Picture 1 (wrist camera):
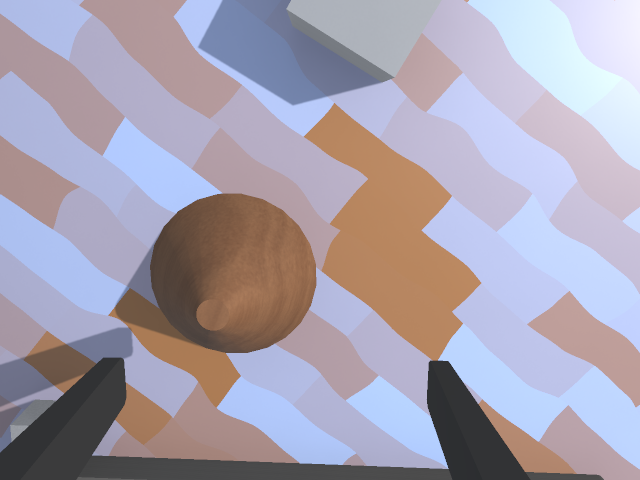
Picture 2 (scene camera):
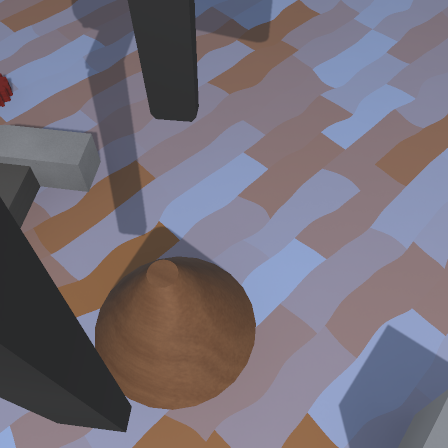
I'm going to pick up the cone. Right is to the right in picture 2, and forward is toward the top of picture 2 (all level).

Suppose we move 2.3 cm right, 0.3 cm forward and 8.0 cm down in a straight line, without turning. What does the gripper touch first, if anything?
Nothing
